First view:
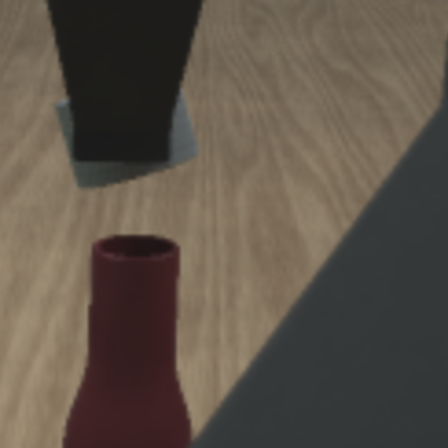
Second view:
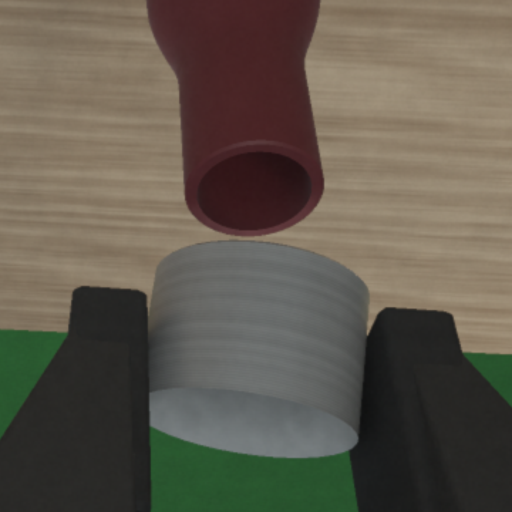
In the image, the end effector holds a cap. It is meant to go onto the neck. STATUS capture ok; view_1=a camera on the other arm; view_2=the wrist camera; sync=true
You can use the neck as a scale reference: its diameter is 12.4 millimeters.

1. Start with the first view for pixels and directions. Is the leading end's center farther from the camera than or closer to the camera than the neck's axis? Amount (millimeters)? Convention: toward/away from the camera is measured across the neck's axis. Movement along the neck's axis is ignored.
0 mm

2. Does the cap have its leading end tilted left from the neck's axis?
no

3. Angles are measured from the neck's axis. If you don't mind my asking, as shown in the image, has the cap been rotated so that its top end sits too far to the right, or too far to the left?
Its top end sits 17° too far to the left.

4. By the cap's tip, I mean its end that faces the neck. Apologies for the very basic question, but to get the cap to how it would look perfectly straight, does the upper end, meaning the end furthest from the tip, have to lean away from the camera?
No

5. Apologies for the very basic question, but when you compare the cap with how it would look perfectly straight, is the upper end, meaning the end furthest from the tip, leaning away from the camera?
Yes
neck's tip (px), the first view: (135, 246)
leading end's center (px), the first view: (139, 171)
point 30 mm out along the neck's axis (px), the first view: (144, 37)
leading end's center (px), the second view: (260, 284)
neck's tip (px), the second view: (253, 192)
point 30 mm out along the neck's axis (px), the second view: (287, 491)
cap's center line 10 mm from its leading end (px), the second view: (246, 398)
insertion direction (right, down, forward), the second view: [0.06, -0.76, 0.65]
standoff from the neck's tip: 11 mm
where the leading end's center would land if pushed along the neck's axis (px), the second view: (250, 192)
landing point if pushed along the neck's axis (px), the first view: (136, 245)
